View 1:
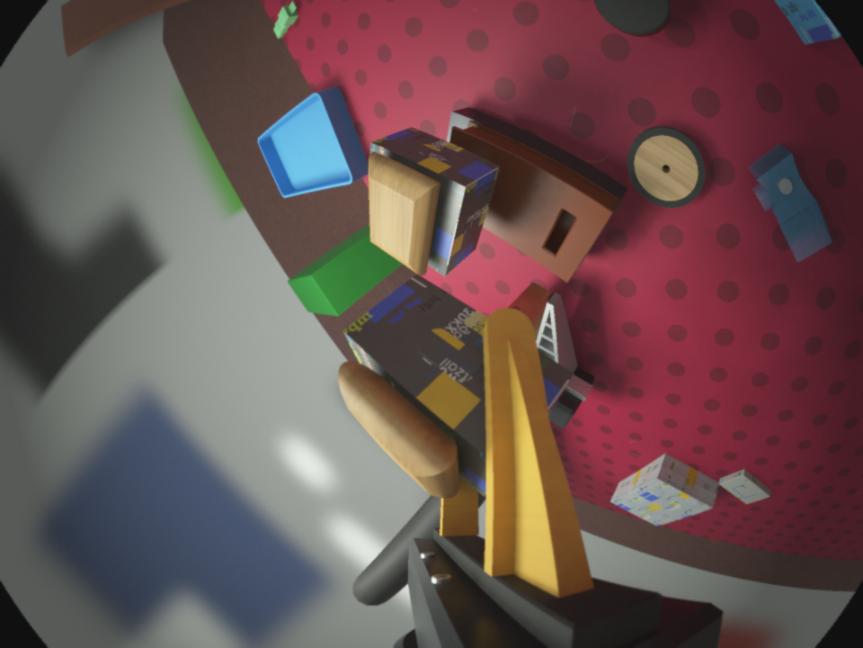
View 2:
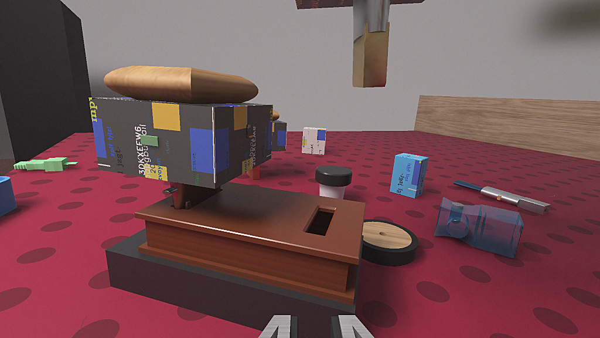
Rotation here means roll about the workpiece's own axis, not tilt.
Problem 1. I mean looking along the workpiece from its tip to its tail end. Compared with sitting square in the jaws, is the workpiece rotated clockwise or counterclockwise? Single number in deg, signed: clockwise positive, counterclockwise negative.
13
